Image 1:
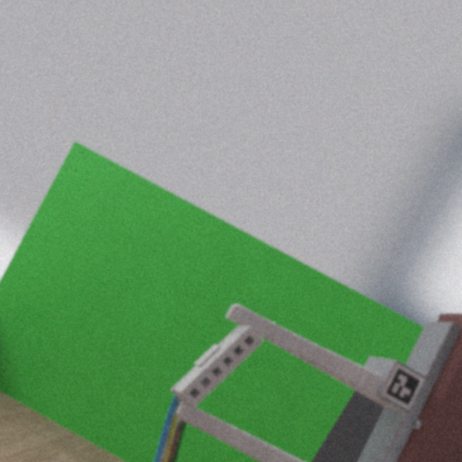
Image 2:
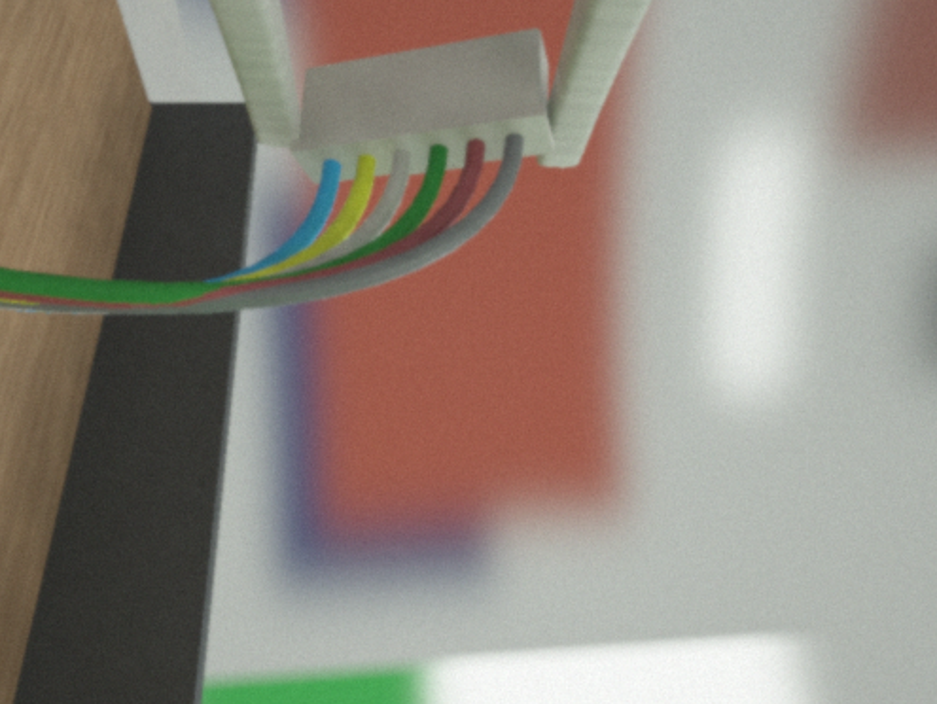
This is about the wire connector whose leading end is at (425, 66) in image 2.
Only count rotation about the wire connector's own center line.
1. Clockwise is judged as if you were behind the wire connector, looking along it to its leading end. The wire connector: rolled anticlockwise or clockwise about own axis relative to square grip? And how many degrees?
Anticlockwise, 20°
